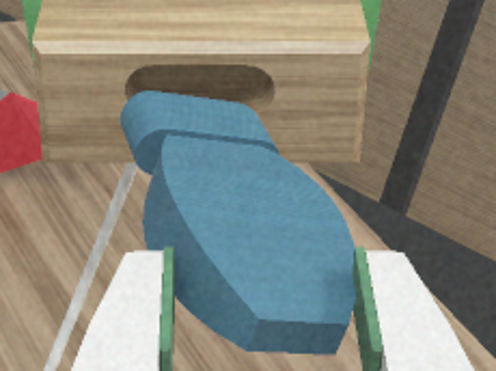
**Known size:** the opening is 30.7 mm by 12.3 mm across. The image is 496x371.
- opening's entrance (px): (199, 90)
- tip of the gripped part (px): (189, 117)
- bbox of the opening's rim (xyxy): [125, 65, 274, 116]
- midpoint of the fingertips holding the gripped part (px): (263, 270)
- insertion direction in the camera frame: [0.00, -0.51, 0.86]
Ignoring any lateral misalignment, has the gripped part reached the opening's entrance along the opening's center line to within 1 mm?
no
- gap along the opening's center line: 15.3 mm
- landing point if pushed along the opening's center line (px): (190, 75)
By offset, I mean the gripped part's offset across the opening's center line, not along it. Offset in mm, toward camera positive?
3.5 mm
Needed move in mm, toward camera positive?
-3.5 mm
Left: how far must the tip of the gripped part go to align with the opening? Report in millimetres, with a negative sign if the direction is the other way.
-2.0
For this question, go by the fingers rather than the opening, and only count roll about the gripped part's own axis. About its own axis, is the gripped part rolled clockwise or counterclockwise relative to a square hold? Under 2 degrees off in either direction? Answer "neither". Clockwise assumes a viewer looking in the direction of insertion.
clockwise
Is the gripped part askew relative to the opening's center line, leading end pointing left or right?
left
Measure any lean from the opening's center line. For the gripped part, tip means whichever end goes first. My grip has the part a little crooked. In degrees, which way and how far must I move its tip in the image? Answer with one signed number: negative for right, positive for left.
-16°
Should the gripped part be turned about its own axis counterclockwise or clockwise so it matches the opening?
counterclockwise
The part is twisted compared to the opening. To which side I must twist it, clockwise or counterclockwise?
Counterclockwise
